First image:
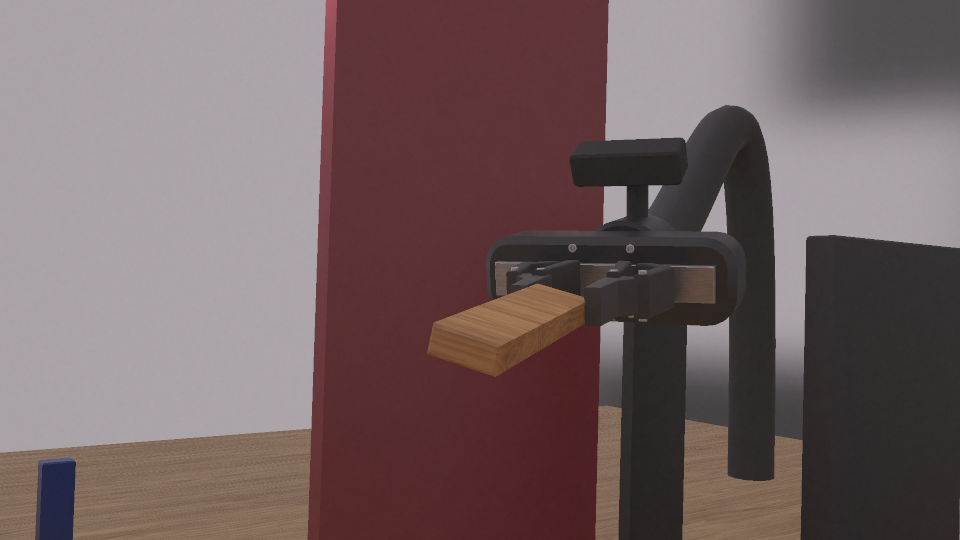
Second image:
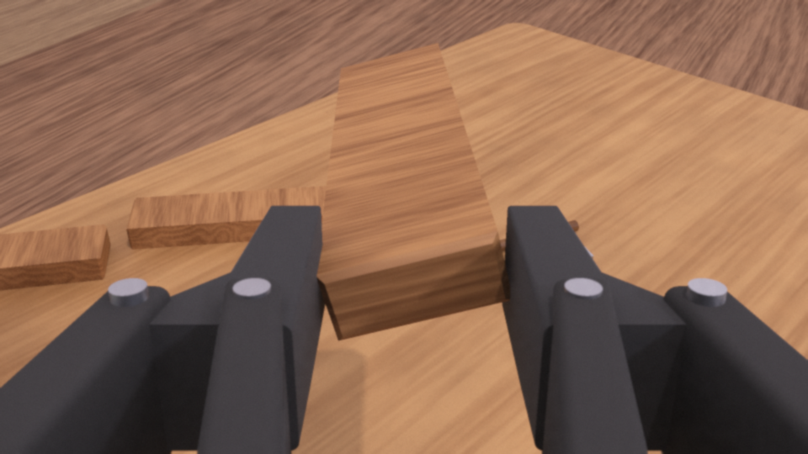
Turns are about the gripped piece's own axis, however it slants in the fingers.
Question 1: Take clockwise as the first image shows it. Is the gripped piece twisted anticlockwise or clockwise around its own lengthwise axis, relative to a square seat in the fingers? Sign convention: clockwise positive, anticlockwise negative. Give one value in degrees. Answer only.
14
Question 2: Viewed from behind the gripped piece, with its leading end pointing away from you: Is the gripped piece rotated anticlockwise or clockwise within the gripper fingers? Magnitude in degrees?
anticlockwise, 14°
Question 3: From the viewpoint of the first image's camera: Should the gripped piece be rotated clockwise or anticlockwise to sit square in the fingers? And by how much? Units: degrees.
anticlockwise, 14°
